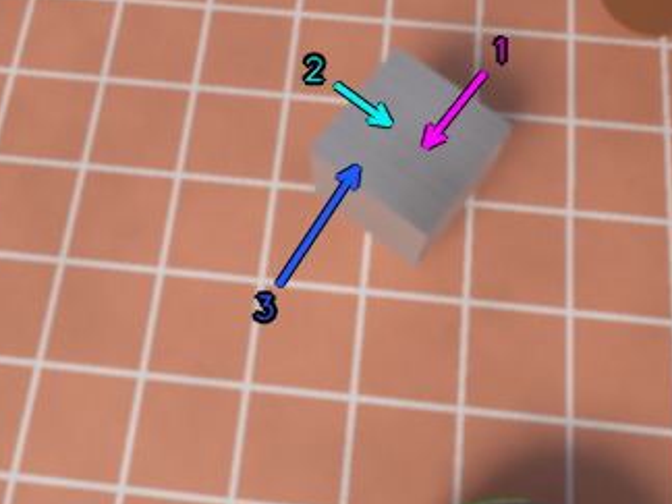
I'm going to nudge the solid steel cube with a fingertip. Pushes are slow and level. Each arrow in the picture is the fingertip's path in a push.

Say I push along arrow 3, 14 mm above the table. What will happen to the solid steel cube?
It slides, and turns clockwise by about 35° (seen from above).

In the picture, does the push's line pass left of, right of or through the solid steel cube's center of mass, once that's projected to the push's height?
Left of it

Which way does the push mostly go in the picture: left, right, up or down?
up

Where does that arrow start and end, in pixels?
From [279, 283] to [356, 168]
